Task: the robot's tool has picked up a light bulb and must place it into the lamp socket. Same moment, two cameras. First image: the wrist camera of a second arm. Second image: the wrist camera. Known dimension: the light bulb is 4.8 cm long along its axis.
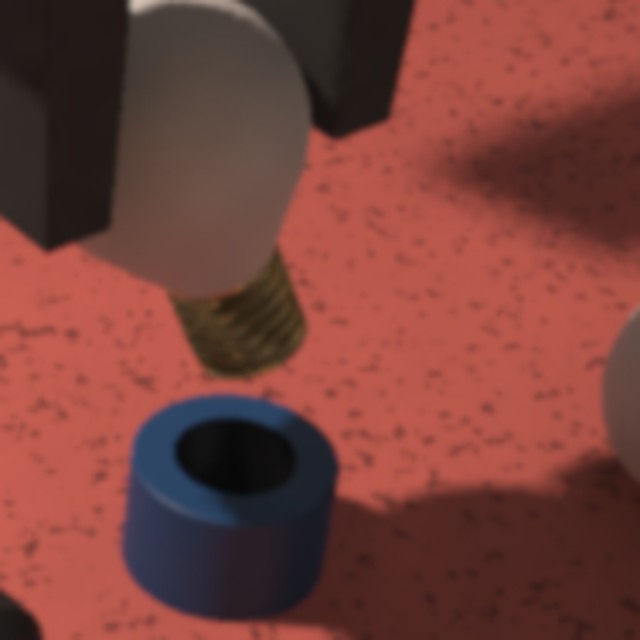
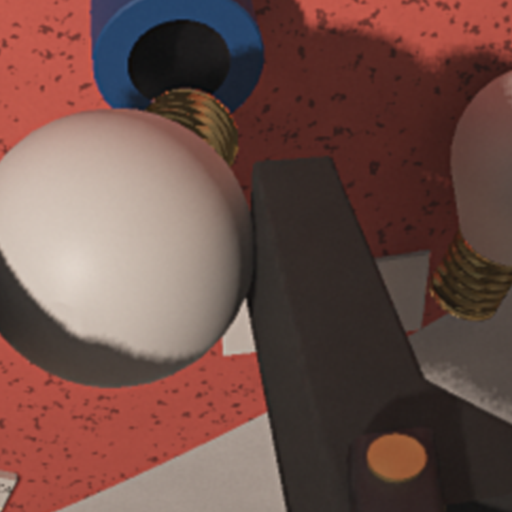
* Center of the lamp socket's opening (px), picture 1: [235, 455]
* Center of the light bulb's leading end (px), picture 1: [252, 343]
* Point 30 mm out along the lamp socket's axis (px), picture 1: [265, 251]
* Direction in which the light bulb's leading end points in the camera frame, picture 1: [0.40, 0.66, 0.63]
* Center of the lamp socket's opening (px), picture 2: [179, 63]
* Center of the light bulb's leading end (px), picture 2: [190, 134]
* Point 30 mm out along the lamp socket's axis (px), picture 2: [200, 192]
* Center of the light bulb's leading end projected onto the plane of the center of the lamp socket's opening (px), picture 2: [178, 64]
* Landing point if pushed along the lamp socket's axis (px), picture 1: [236, 456]
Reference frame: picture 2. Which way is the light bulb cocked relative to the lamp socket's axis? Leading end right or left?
Right
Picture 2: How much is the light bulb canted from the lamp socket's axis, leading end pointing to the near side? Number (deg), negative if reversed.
-15
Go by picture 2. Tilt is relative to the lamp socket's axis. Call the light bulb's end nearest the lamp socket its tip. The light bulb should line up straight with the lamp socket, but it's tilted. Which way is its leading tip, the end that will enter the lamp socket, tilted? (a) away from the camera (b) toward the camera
a
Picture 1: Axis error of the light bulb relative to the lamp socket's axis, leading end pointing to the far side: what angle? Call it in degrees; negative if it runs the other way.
+7
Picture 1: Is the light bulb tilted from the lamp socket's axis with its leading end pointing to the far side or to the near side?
Far side
